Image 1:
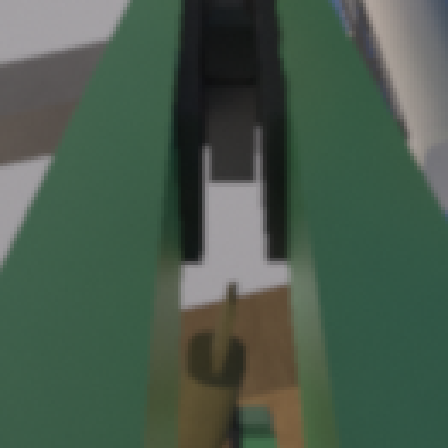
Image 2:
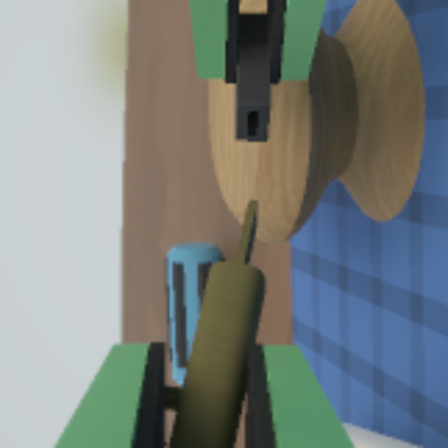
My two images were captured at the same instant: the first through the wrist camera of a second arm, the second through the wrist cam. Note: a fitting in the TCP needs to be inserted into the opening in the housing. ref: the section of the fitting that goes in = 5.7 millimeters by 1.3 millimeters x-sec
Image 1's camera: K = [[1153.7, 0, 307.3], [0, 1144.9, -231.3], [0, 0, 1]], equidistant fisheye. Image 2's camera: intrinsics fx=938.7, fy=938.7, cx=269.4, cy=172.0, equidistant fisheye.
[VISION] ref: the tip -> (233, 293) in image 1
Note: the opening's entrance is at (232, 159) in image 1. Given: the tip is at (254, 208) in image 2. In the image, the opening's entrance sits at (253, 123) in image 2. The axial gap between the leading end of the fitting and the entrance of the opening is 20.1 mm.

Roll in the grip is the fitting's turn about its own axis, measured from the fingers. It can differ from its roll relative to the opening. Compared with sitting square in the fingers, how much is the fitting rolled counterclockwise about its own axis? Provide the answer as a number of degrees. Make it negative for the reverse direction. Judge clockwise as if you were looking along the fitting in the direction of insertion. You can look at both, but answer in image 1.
+4
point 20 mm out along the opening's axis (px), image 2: (255, 220)

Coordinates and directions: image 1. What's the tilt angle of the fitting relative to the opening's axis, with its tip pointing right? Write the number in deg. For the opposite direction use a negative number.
+11

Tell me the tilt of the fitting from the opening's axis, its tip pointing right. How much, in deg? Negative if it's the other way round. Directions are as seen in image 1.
+11

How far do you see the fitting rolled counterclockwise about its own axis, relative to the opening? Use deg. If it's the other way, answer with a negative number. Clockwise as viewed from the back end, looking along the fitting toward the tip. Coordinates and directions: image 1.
+4

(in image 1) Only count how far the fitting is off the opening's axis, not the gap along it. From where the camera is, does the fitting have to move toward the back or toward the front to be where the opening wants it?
back

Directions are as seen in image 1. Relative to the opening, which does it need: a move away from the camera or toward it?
away
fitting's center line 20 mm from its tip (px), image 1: (208, 387)
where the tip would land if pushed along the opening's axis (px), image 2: (252, 110)
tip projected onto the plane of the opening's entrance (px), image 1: (230, 176)

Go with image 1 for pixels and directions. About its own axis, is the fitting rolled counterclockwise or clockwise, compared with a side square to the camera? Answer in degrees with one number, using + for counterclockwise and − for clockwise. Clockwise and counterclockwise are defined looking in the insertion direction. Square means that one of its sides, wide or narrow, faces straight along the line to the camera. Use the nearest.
-7

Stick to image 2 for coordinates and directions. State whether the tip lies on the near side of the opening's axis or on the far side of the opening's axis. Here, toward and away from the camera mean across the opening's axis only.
near side

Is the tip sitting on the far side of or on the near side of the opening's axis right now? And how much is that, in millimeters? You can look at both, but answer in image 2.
3.3 mm to the near side
